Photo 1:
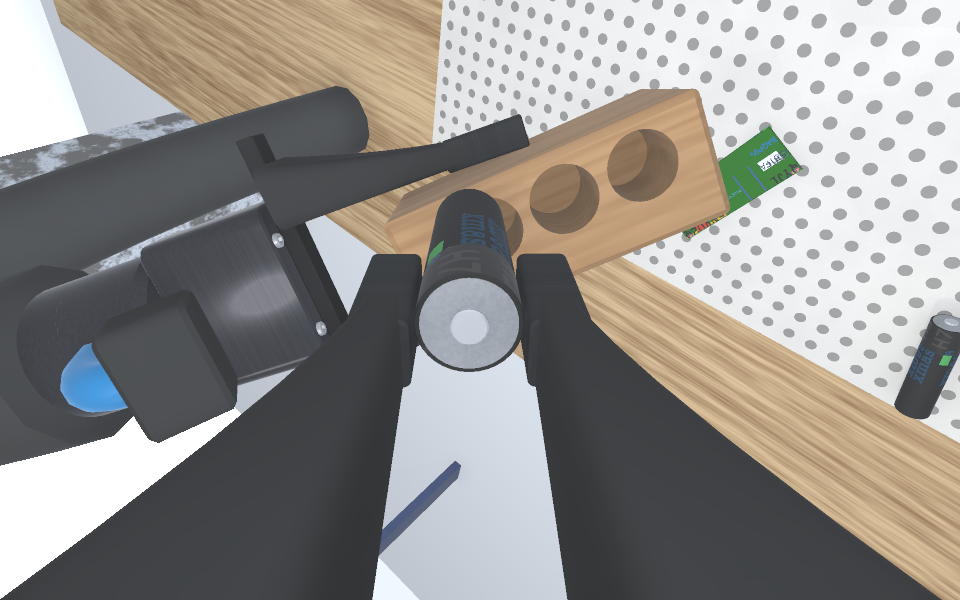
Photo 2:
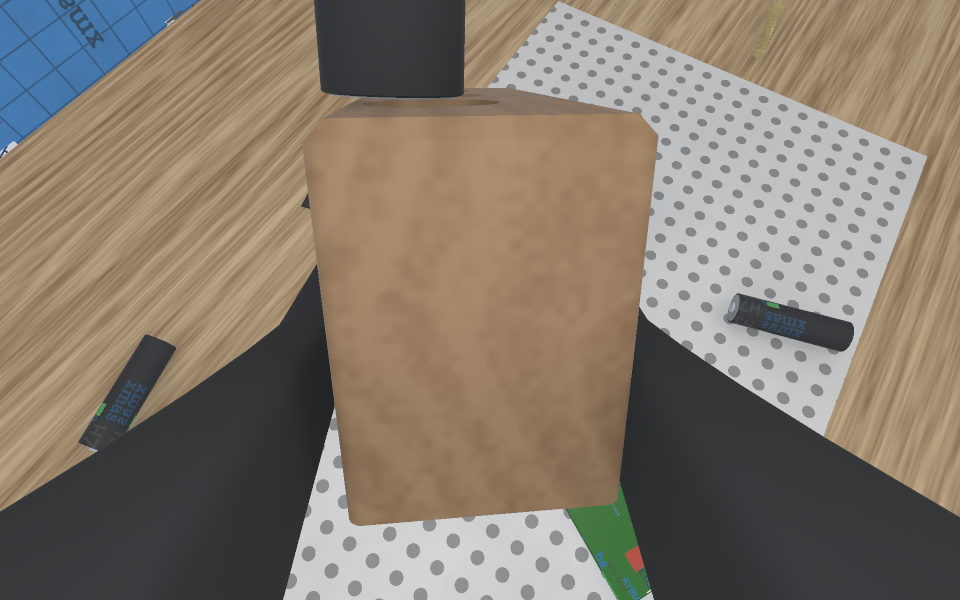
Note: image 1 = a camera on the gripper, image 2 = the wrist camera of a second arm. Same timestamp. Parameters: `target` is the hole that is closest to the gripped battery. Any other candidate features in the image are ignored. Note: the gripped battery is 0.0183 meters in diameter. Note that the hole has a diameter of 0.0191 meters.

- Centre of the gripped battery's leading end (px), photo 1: (469, 221)
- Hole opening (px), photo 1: (488, 231)
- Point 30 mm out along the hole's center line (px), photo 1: (493, 263)
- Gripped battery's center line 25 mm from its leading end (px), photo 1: (469, 250)
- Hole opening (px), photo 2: (431, 102)
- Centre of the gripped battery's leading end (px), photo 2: (393, 94)
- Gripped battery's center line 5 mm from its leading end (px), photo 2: (392, 52)
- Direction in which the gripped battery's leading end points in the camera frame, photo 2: [-0.03, 0.92, 0.40]
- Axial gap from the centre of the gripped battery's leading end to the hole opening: 1.2 mm
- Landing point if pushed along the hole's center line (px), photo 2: (394, 104)
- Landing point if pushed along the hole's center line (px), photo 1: (469, 221)

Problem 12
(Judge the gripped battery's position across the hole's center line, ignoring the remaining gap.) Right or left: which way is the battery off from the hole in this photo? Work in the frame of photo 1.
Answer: It's off to the left.

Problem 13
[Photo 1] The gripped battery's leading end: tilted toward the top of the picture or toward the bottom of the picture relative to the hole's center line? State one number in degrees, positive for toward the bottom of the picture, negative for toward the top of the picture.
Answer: -2

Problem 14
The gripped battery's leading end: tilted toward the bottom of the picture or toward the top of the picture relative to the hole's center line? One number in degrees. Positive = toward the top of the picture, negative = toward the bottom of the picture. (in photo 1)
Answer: 2

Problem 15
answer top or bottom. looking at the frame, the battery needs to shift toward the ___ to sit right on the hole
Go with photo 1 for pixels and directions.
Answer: bottom

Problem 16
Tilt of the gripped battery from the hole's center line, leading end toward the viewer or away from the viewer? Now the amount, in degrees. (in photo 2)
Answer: 1 degree away
